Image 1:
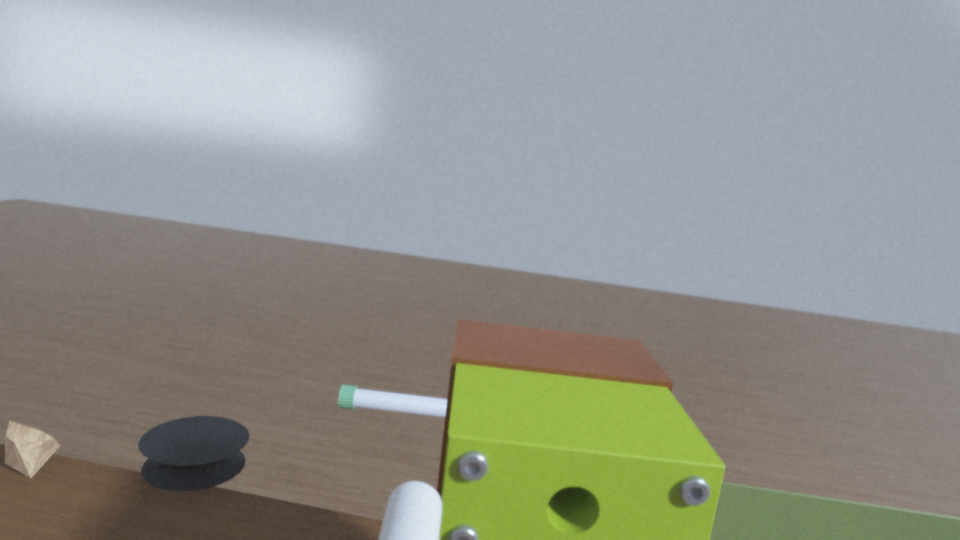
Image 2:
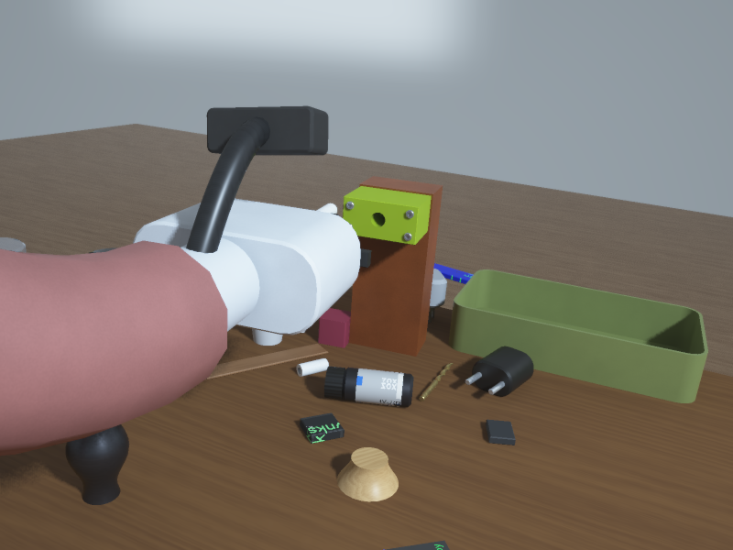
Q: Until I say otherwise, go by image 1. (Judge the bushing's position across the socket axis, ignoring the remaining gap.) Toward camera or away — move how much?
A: 10.5 mm away from the camera.
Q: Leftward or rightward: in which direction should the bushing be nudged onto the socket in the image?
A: Rightward
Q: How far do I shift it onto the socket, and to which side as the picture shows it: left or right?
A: 29.5 mm to the right
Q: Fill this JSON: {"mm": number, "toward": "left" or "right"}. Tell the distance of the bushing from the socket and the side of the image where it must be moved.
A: {"mm": 29.5, "toward": "right"}
